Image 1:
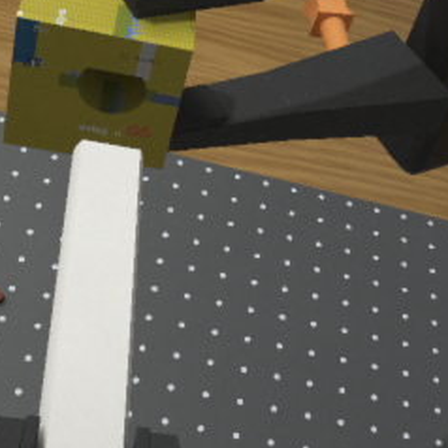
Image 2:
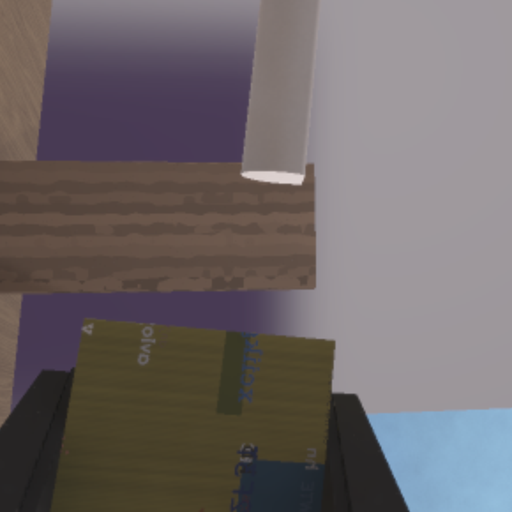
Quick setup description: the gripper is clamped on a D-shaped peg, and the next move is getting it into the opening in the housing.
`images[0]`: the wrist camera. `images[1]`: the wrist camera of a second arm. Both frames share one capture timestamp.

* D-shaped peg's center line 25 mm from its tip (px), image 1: (99, 248)
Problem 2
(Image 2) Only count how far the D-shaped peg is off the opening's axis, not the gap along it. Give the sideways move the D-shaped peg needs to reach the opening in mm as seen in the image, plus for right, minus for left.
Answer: -5.2 mm
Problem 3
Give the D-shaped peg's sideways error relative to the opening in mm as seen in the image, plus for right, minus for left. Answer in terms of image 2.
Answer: +5.2 mm
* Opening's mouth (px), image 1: (111, 88)
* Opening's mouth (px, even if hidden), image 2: (234, 334)
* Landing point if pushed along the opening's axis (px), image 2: (262, 336)
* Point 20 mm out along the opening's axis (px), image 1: (102, 144)
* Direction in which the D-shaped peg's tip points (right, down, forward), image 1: [-0.07, -0.67, 0.74]
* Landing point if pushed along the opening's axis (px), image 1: (121, 74)
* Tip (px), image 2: (280, 177)
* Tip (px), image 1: (107, 158)
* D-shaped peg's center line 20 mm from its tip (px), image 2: (290, 77)
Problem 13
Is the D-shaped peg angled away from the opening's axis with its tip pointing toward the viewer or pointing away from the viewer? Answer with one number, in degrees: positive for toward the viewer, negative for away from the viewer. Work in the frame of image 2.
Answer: -3
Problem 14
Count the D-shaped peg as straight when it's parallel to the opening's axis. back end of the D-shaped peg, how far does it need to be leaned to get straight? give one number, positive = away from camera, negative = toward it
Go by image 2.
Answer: +3°
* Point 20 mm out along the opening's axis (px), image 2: (247, 224)
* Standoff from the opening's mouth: 29.3 mm
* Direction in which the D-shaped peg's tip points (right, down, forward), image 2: [-0.07, 0.96, -0.27]
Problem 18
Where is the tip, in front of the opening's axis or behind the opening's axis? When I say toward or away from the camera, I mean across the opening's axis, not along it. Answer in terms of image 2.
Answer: In front
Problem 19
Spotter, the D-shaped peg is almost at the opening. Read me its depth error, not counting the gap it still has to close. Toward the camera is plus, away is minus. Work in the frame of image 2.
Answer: +1.4 mm
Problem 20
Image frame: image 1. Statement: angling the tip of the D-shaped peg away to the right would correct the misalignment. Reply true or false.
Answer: true
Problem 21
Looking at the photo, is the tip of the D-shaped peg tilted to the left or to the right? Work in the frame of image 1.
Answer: To the left.
